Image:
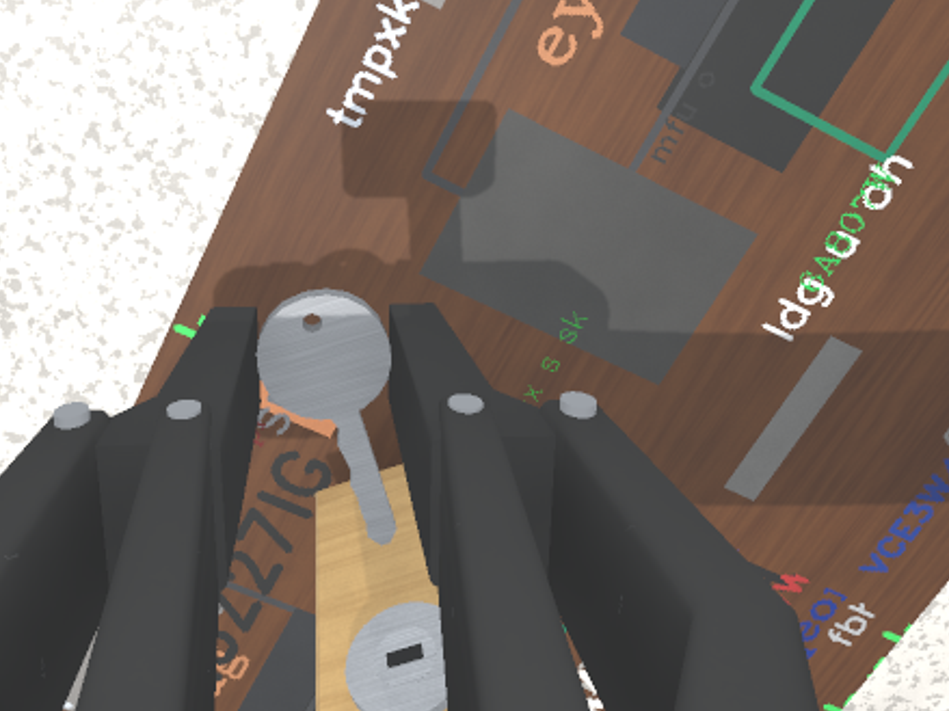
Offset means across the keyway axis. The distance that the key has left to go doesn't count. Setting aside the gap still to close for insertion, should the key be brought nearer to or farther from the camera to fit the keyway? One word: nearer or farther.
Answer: nearer

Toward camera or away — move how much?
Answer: 21 mm toward the camera.

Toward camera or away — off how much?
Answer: 21 mm away from the camera.

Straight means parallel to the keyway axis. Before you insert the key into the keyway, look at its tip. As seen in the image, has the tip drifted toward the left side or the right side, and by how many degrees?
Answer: The left side, 3 degrees

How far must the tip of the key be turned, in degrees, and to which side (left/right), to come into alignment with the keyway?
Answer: 3 degrees, right
